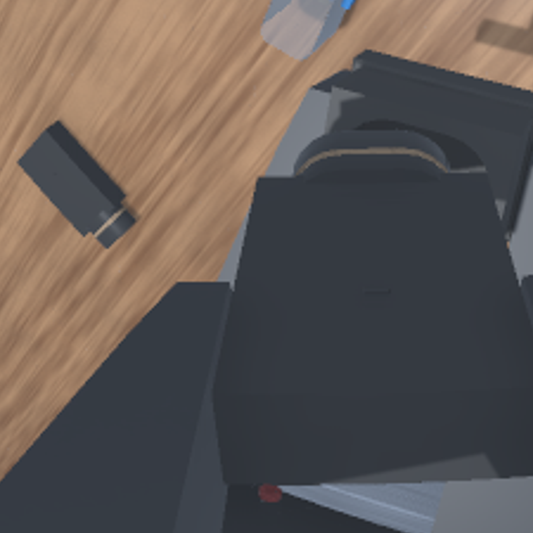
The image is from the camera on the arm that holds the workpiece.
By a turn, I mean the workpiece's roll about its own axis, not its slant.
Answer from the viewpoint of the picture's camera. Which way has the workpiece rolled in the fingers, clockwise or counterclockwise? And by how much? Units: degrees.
0.0°
